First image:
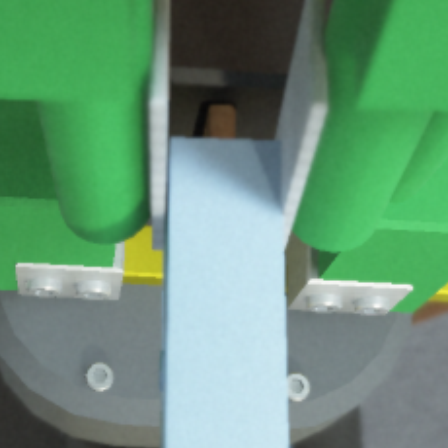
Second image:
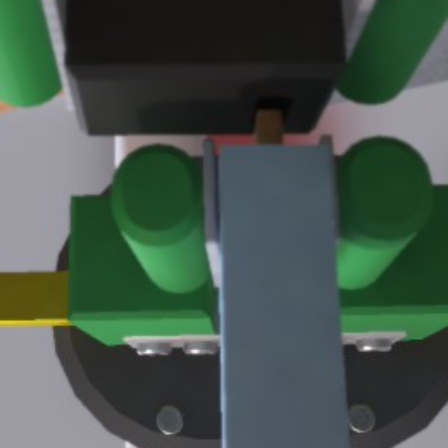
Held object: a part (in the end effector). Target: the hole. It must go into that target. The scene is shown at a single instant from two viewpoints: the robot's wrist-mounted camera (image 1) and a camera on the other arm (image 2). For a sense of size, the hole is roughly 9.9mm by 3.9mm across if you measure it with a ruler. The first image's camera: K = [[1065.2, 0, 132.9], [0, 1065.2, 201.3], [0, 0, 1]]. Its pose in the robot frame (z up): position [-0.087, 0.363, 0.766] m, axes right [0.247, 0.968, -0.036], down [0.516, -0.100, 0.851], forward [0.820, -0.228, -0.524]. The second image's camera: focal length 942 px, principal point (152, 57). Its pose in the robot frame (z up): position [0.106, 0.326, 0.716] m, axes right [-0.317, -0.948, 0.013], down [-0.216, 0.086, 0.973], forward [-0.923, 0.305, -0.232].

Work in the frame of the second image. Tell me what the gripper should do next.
Tilt the part's back end 3.3 deg further from the camera, pivoting on its tip. Twist it 2.6 deg clockwise, as seen from its back end. Shift the part 0.0005 m to the right and 0.0017 m nearer to the camera. Then guide it straight in.

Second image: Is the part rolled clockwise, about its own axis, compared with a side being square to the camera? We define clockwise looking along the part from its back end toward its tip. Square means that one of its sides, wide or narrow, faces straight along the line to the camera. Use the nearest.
Yes

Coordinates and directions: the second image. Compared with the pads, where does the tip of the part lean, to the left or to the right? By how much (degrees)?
0.9 deg right
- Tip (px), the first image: (218, 121)
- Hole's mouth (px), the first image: (213, 121)
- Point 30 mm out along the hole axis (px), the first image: (210, 395)
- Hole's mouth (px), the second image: (271, 111)
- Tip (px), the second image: (267, 124)
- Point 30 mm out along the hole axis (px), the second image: (287, 403)
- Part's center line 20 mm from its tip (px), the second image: (274, 307)
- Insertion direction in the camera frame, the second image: [0.00, -0.92, 0.38]
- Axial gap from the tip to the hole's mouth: 0.0008 m
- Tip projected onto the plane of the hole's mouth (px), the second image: (266, 117)
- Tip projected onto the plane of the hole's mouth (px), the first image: (218, 114)

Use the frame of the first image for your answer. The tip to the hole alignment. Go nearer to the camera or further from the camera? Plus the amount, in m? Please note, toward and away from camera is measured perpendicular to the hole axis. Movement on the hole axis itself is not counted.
0.0017 m further

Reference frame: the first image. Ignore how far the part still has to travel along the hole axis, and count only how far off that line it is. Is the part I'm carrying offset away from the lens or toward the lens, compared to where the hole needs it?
It's offset toward the lens.
